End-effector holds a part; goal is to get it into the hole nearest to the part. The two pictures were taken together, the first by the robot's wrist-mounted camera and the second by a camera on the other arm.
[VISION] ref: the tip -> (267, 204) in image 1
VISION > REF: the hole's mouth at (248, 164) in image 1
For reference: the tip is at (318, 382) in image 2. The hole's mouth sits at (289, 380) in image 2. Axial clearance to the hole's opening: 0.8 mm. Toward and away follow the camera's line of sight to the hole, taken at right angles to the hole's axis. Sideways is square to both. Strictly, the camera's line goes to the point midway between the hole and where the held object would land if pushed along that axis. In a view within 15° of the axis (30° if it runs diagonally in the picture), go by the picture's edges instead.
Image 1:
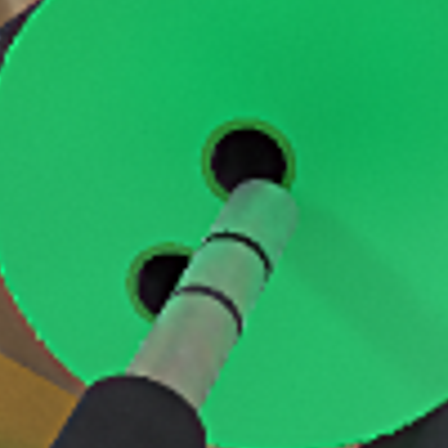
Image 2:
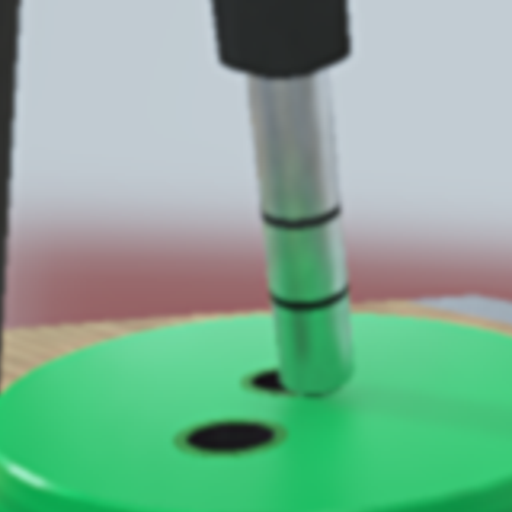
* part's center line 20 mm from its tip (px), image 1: (189, 344)
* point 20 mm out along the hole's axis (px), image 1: (201, 248)
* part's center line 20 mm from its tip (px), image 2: (297, 172)
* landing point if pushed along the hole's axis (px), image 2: (318, 390)
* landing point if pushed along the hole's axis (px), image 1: (268, 201)
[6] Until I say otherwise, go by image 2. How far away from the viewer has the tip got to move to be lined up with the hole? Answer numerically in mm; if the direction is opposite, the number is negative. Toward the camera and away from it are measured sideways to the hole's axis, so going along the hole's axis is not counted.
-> 3.0
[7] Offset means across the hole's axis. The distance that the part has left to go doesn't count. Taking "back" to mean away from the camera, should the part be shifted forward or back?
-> back
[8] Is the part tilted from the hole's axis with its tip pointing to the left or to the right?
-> right
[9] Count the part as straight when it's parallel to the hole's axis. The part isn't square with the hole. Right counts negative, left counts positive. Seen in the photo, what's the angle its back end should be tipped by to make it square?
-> -5°
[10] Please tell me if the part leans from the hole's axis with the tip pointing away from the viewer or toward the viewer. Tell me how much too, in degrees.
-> 15° away
